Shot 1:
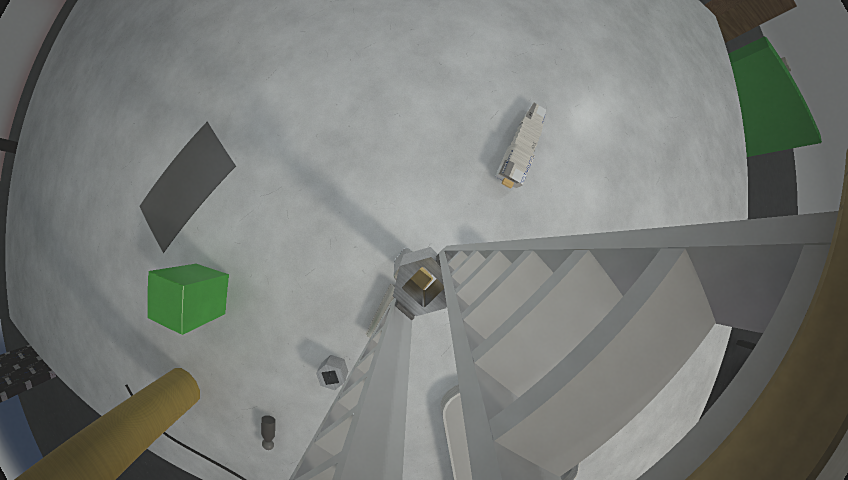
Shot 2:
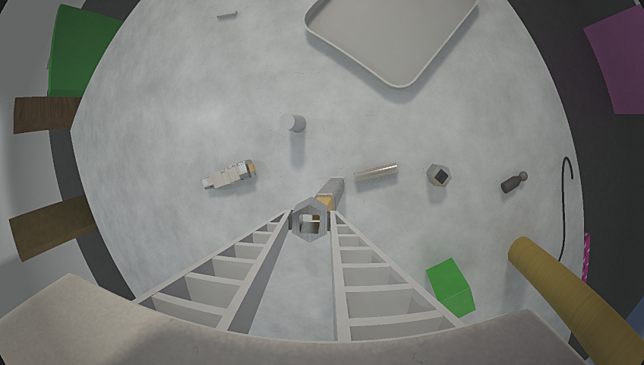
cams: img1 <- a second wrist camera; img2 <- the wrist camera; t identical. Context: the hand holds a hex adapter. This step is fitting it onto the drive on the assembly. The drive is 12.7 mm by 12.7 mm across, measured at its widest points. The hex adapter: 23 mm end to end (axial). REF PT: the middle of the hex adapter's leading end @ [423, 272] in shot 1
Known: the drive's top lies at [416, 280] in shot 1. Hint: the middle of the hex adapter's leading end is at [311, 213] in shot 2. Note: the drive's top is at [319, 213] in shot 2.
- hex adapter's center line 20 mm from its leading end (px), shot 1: [423, 285]
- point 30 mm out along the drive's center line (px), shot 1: [421, 291]
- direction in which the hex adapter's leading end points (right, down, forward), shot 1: [0.00, -0.17, 0.99]
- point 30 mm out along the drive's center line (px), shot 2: [309, 228]
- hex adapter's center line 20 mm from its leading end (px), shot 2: [309, 222]
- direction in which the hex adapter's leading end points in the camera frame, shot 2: [0.01, -0.18, 0.98]
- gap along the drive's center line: 2.2 mm
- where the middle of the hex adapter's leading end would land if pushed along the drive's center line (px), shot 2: [312, 212]
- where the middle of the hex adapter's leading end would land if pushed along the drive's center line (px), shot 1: [423, 272]
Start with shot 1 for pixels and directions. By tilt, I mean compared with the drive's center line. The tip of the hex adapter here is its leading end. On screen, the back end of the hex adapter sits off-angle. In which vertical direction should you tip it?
Up
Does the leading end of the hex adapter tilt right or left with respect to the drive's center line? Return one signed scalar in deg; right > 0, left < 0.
5.6
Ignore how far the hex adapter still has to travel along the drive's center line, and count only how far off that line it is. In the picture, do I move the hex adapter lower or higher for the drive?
Move it lower in the picture.
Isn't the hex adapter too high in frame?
Yes
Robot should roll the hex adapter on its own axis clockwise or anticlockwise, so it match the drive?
anticlockwise
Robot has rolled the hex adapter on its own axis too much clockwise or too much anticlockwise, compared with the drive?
clockwise
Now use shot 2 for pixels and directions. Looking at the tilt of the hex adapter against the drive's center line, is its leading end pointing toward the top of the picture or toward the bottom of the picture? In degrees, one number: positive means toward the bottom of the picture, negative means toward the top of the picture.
1.3
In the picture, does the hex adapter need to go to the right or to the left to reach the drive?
It needs to go to the right.
